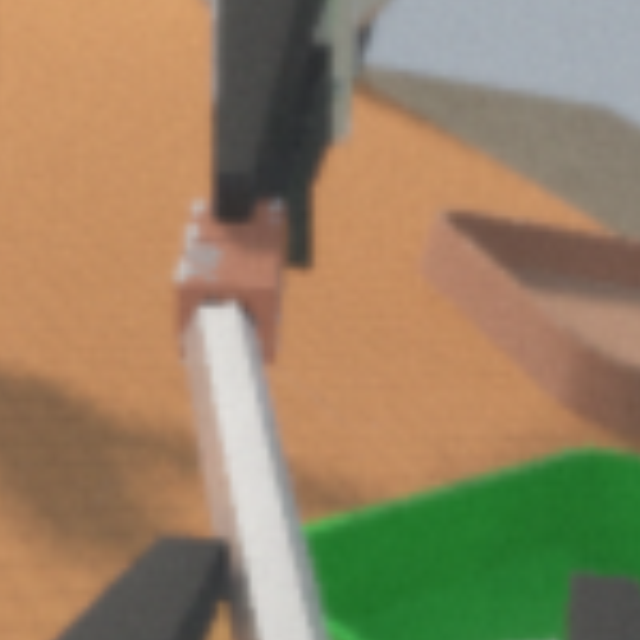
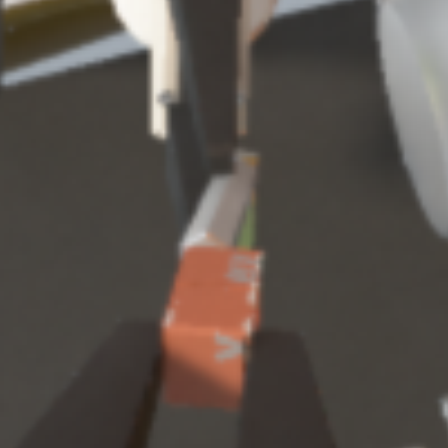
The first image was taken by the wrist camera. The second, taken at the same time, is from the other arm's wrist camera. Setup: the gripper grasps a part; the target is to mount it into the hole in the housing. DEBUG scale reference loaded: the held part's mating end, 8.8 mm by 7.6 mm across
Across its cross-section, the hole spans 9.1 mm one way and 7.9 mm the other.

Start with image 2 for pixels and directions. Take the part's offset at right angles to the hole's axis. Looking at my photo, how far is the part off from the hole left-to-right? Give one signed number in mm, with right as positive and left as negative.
-3.5 mm

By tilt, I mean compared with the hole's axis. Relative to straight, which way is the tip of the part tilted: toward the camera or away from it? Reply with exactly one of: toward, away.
toward

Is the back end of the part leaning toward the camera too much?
No

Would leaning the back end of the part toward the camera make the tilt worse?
No
